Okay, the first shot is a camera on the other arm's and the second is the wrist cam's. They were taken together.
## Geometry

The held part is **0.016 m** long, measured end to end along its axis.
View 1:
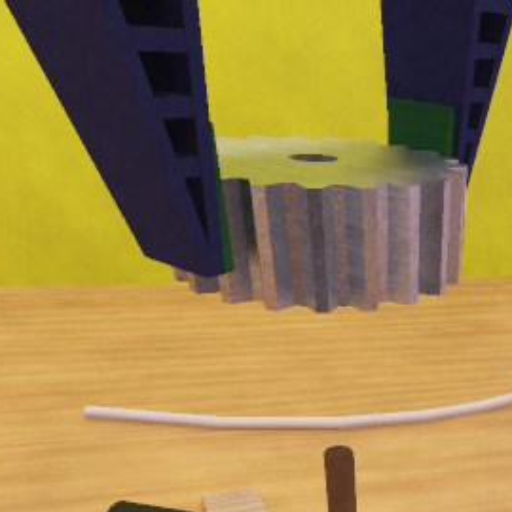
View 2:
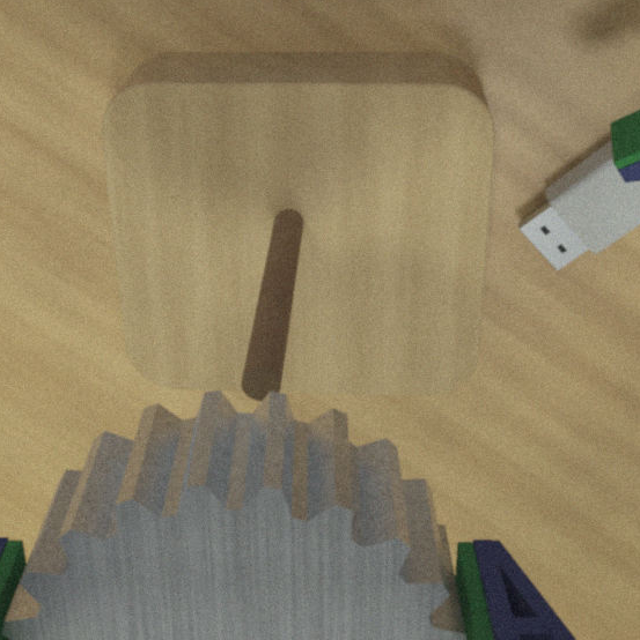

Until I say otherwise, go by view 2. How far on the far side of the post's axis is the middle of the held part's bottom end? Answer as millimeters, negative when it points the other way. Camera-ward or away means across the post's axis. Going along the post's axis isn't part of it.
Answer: -0.9
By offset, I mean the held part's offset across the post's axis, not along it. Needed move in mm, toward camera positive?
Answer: -0.9 mm
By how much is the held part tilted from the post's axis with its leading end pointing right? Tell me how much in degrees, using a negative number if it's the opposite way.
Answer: -2
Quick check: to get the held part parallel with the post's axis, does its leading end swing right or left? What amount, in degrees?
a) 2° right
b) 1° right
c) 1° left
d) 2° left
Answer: a
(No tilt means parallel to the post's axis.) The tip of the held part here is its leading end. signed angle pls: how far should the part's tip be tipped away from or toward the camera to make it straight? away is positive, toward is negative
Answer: -4°
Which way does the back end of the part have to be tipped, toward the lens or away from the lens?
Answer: Away from the lens
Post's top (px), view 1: [338, 450]
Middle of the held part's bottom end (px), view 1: [321, 265]
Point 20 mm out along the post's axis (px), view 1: [332, 351]
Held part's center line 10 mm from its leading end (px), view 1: [316, 199]
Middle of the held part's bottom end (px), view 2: [245, 561]
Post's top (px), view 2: [260, 386]
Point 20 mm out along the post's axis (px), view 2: [245, 477]
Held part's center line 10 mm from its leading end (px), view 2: [239, 629]
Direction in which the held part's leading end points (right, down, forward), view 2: [0.01, -0.37, 0.93]
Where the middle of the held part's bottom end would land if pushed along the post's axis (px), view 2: [272, 383]
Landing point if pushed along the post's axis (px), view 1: [334, 454]
